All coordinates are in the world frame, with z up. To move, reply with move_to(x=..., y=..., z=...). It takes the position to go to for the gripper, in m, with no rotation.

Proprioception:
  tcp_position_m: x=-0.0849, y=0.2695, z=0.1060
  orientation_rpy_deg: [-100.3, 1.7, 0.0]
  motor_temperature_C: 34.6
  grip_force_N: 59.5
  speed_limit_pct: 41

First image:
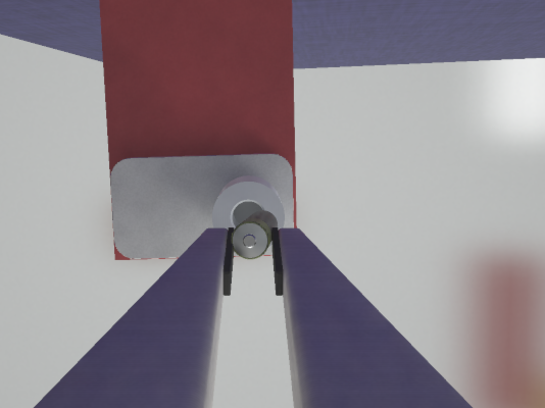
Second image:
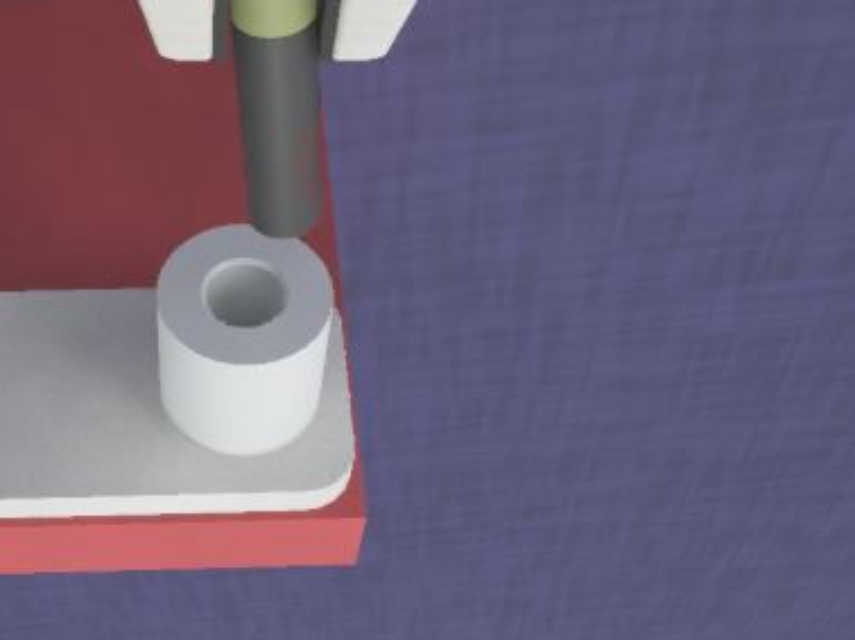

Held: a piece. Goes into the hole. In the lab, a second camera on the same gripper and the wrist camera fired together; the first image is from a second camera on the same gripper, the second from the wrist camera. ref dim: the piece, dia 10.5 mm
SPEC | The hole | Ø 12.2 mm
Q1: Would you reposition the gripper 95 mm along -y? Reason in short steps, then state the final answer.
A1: Now at x=-0.0849, y=0.2695, z=0.1060
Move by x=0.0000, y=-0.0950, z=0.0000
x: -0.0849 + 0.0000 = -0.0849
y: 0.2695 - 0.0950 = 0.1745
z: 0.1060 + 0.0000 = 0.1060
So: move_to(x=-0.0849, y=0.1745, z=0.1060)
